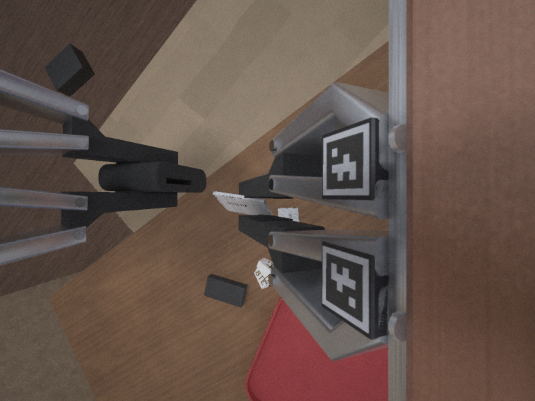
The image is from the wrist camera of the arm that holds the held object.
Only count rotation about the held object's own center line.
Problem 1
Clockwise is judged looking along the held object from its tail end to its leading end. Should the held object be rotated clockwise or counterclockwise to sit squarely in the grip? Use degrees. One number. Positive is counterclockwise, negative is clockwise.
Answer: 27
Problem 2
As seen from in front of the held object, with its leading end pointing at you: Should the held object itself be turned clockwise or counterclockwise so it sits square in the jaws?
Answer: clockwise
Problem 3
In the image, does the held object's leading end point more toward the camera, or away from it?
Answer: away
